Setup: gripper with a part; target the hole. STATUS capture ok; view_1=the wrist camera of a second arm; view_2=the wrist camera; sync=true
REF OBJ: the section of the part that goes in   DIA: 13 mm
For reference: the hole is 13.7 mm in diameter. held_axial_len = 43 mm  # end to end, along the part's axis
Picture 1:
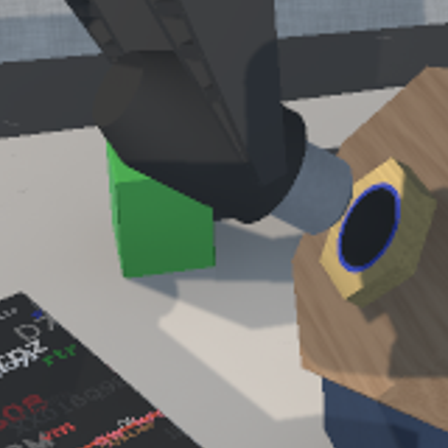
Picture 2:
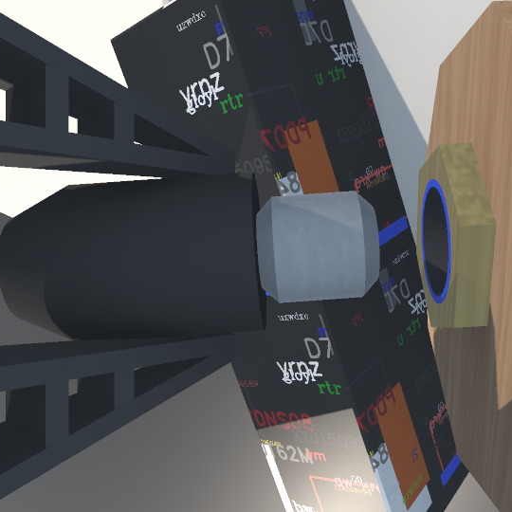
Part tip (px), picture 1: (334, 201)
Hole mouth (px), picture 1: (368, 227)
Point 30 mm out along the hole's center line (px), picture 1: (222, 152)
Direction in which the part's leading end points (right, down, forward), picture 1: [0.75, 0.46, 0.47]
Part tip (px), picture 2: (374, 242)
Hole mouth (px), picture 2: (434, 241)
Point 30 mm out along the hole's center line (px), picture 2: (193, 254)
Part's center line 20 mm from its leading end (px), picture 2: (210, 254)
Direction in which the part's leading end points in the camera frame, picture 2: [1.00, -0.07, 0.01]
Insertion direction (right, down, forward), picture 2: [1.00, -0.05, 0.01]
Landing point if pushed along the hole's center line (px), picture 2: (437, 239)
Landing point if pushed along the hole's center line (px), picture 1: (370, 220)
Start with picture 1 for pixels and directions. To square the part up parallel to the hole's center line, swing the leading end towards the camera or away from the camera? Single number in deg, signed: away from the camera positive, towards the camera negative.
-1
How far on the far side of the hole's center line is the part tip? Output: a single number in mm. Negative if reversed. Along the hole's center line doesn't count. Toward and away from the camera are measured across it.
+0.4
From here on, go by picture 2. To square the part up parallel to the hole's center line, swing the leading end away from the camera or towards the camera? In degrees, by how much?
0 degrees
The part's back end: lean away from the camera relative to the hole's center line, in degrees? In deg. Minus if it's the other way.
0
